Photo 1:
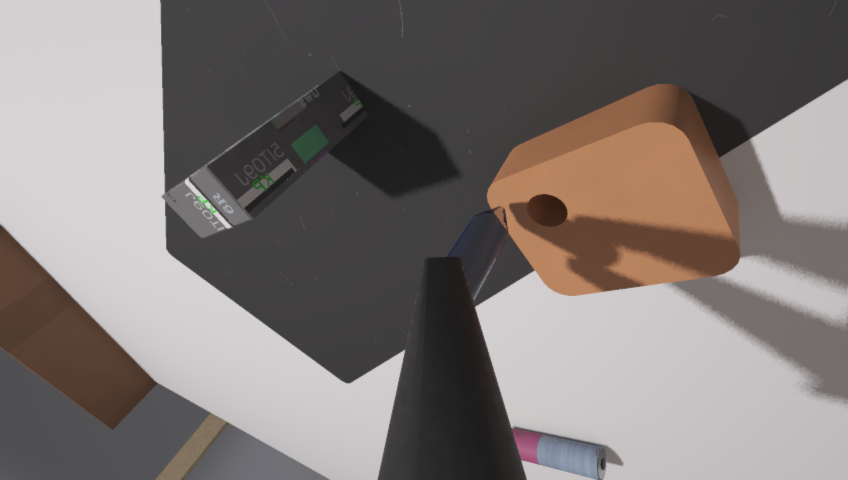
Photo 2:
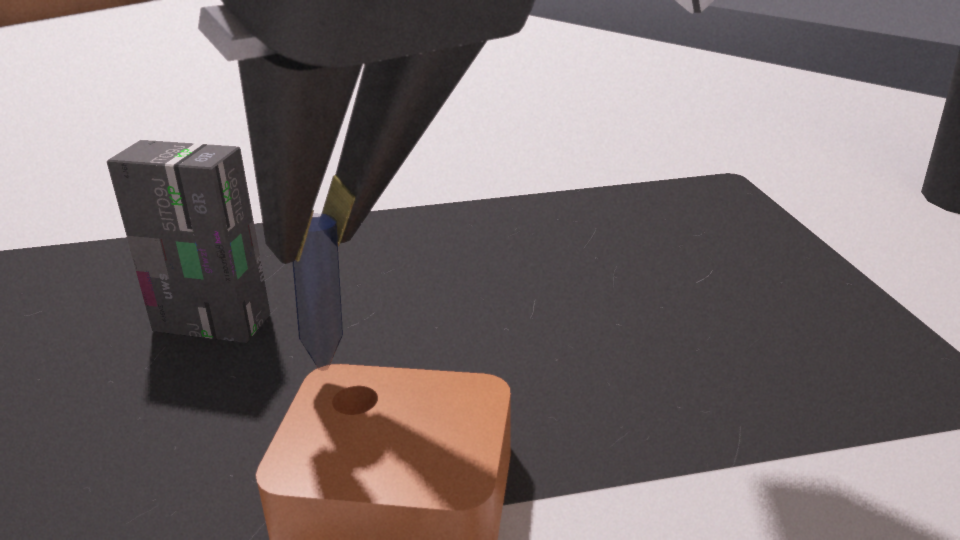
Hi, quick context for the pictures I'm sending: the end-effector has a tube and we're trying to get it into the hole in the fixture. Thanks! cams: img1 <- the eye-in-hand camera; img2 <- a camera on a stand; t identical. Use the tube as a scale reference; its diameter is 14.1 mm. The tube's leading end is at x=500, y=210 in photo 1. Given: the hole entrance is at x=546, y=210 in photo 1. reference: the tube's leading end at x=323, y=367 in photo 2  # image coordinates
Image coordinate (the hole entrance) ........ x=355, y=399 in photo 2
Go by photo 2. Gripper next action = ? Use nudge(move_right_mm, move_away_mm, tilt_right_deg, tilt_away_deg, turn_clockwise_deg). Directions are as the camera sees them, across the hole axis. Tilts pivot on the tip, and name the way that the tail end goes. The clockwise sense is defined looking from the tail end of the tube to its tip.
nudge(8.7, -13.0, -4, -3, 0)
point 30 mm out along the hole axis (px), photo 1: x=522, y=267
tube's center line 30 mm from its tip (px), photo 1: x=470, y=260
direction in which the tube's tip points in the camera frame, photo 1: [0.44, -0.59, 0.68]
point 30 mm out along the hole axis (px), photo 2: x=345, y=322
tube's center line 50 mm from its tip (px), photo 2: x=313, y=229
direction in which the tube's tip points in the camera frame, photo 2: [-0.02, 0.89, 0.45]
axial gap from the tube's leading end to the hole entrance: 5.1 mm
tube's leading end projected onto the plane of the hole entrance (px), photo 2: x=325, y=380
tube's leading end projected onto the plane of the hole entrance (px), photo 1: x=505, y=201
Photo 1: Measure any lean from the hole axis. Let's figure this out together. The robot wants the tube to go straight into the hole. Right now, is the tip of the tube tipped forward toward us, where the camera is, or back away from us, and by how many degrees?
Back away from us, 4 degrees.
